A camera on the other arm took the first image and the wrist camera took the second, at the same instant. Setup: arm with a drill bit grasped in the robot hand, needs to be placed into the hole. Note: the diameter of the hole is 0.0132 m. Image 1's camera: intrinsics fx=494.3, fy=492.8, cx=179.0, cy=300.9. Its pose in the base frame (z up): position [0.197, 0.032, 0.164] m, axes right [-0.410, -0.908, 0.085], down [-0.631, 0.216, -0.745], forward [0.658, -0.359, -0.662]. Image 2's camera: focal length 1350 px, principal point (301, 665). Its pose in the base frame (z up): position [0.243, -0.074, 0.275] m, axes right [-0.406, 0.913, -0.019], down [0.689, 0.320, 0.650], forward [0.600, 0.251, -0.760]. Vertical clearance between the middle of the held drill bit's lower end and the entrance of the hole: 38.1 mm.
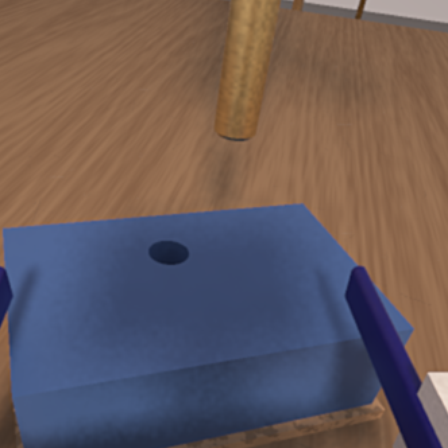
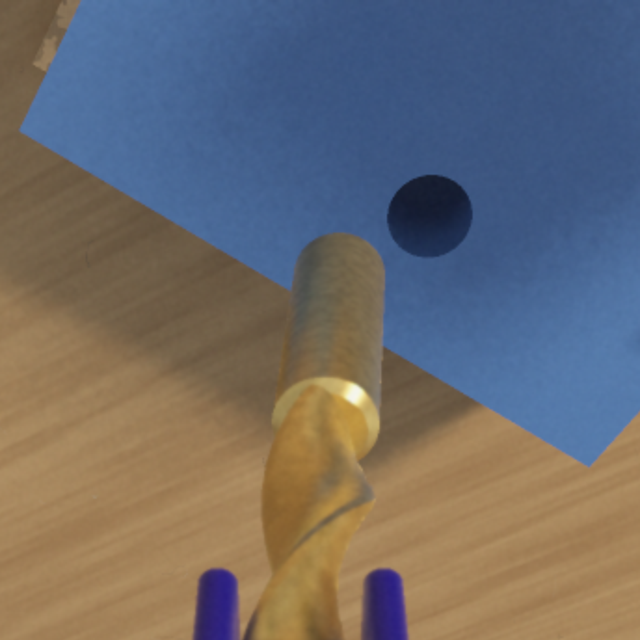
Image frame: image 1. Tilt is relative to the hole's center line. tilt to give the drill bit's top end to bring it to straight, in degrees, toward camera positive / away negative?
+3°
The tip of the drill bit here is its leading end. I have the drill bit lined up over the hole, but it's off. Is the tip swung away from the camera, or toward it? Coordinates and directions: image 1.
Toward the camera.
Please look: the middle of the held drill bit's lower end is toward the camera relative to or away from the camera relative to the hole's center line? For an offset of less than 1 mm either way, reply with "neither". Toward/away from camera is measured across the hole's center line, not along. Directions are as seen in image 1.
away
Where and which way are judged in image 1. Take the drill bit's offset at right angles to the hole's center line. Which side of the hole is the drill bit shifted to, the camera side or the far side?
The far side, 7 mm.
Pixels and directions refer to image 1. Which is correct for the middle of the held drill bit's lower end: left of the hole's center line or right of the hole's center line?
right
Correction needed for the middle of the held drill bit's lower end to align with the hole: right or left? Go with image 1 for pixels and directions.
left
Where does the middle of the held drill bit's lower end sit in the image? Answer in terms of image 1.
(234, 134)
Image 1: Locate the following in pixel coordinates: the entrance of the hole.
(168, 252)
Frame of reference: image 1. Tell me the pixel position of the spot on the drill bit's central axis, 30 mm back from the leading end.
(253, 12)
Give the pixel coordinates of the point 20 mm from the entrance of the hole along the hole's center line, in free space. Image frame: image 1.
(173, 197)
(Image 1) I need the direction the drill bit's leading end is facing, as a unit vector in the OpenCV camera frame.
[-0.09, 0.78, 0.62]
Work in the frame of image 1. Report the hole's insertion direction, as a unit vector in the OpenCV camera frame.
[-0.08, 0.74, 0.66]
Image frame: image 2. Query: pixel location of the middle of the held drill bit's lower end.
(339, 271)
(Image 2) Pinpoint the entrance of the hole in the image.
(429, 217)
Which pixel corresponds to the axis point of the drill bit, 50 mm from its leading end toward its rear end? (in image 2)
(318, 496)
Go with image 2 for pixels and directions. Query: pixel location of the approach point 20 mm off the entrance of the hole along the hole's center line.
(437, 272)
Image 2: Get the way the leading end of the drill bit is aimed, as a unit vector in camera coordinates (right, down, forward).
[0.06, -0.67, 0.74]
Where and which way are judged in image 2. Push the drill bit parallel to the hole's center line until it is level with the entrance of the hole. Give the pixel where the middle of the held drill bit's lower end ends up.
(339, 164)
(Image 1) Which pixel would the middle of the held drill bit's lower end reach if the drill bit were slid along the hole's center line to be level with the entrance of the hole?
(215, 246)
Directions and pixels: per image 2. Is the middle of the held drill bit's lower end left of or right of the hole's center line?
left
